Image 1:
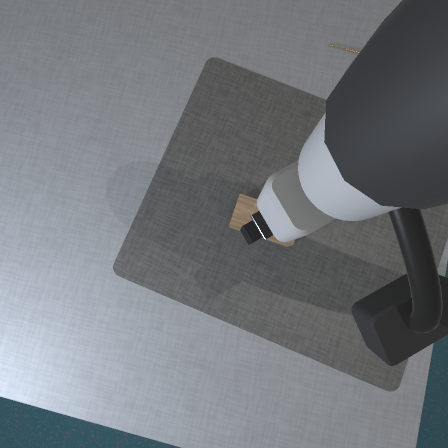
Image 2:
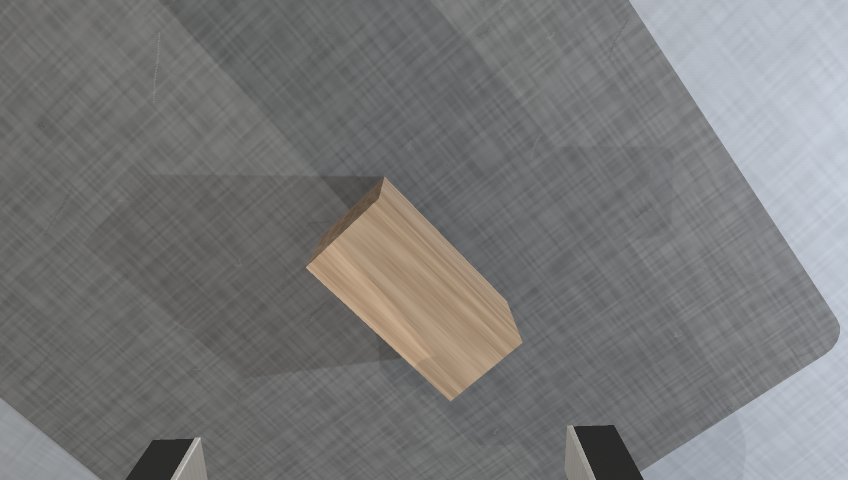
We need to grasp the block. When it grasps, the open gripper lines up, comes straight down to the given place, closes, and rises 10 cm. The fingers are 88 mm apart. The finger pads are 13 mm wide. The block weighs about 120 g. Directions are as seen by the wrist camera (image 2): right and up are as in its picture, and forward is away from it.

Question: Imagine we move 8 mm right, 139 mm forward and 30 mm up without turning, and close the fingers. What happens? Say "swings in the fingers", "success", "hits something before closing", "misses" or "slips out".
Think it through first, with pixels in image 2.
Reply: Open fingertips: (331, 288) and (510, 282)
Their height above the table: 26 mm
Way in: clear.
The fingers overlap it by 22 mm from their tips.
Width at the pads: 70 mm
Once gripped, the pads press on it about 20° from head-on.
Weight: about 120 g
Center of mass: (416, 286), 1 mm horizontally from the middle of where it's gripped
The pads can hold that.
Answer: success

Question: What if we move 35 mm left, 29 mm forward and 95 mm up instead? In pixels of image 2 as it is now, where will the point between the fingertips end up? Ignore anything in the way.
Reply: (273, 93)

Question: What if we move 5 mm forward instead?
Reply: (386, 445)

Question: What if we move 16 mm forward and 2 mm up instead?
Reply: (389, 423)

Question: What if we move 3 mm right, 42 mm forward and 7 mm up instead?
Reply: (402, 380)

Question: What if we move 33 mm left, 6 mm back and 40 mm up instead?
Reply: (244, 290)

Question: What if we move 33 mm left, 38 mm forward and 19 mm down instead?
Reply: (286, 467)

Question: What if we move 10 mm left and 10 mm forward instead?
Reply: (350, 439)

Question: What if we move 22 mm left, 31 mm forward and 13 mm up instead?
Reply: (318, 369)
